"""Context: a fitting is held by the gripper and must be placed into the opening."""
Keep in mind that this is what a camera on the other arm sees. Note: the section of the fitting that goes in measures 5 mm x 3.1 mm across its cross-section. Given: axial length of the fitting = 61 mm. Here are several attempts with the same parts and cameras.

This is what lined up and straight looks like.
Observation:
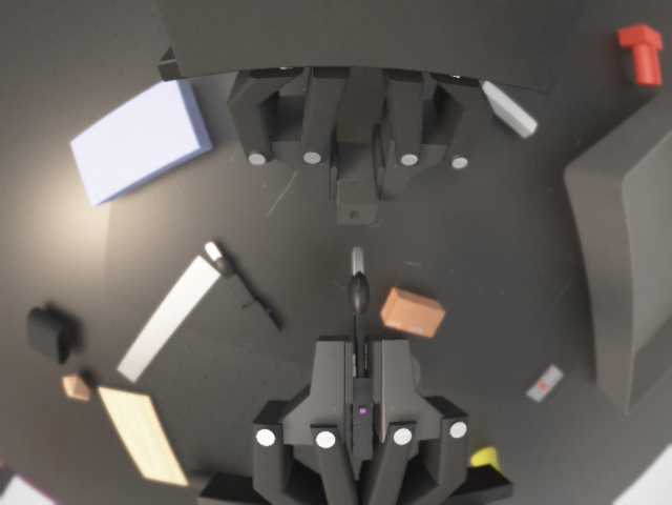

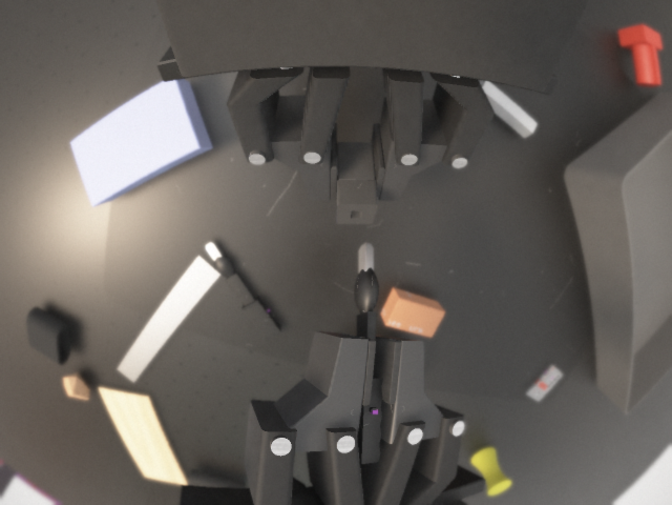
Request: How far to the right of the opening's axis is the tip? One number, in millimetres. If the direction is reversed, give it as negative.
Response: 3
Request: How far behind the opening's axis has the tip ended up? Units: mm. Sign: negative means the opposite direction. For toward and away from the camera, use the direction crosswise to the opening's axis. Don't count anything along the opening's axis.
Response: -3
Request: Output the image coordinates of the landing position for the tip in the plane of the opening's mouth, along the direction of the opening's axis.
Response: (365, 209)
